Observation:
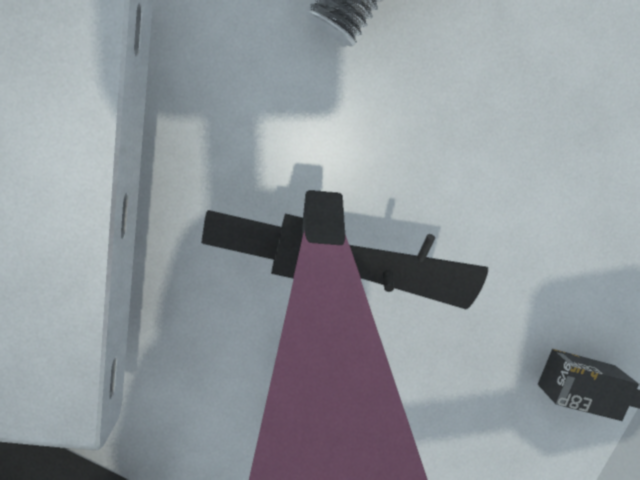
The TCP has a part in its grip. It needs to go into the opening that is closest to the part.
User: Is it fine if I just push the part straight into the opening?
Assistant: No. Tilt the part's tail end 5° up in the image, pivoting on its tip. Roll it 25° clockwise, as seen from its tail end. Then push it straight in.
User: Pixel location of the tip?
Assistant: [204, 226]
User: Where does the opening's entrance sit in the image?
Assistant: [124, 216]
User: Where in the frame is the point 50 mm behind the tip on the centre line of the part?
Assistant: [399, 271]
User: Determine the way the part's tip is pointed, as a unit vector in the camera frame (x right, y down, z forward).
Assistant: [-0.97, -0.22, -0.10]
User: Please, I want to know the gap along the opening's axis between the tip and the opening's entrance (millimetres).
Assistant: 19 mm
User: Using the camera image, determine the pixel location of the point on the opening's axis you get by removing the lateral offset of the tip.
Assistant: [204, 226]
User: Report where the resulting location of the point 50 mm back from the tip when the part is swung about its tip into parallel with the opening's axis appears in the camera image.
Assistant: [403, 253]
